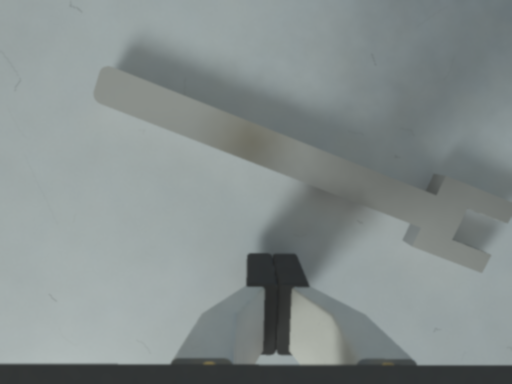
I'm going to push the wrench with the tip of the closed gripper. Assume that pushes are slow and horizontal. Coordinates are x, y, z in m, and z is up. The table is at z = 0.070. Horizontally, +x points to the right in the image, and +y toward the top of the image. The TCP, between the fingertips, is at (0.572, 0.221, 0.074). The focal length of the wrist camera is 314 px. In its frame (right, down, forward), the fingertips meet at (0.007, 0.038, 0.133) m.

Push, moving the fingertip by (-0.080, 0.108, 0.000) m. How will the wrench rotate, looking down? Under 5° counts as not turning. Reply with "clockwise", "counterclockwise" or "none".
clockwise

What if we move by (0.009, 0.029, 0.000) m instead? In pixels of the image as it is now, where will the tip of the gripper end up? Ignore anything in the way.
(294, 216)
